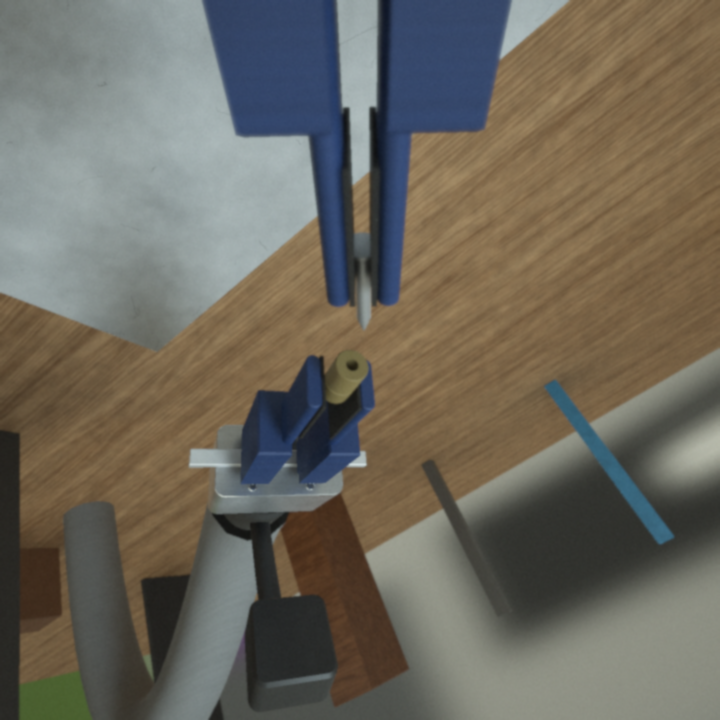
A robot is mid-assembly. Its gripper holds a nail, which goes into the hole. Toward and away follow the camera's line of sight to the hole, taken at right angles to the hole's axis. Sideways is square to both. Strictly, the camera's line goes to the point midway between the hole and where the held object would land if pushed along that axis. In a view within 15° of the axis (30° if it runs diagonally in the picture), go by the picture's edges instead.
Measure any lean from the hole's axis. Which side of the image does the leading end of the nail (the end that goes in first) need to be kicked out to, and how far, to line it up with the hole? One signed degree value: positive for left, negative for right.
21°
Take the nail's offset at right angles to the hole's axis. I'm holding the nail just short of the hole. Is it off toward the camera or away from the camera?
It's off toward the camera.
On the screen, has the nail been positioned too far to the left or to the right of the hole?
It has been positioned too far to the left.
